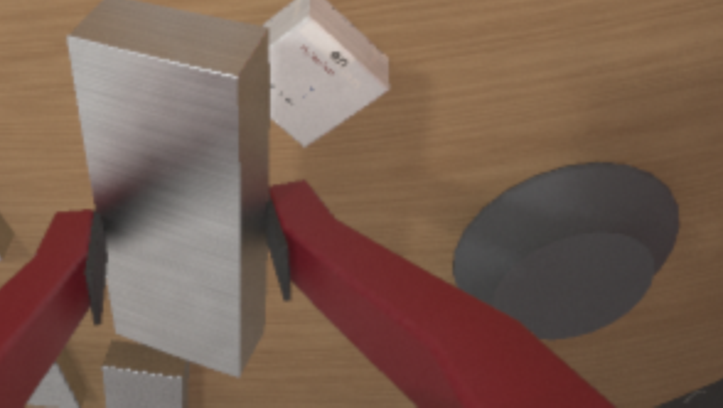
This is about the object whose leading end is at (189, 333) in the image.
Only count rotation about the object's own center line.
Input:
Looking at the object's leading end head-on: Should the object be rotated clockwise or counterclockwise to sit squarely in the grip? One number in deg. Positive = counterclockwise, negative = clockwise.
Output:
-31
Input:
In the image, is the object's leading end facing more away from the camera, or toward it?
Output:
away
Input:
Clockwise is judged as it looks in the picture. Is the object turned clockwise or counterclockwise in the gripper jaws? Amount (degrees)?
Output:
clockwise, 31°
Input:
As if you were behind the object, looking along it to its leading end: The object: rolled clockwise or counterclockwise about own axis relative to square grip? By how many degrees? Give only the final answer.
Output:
clockwise, 31°
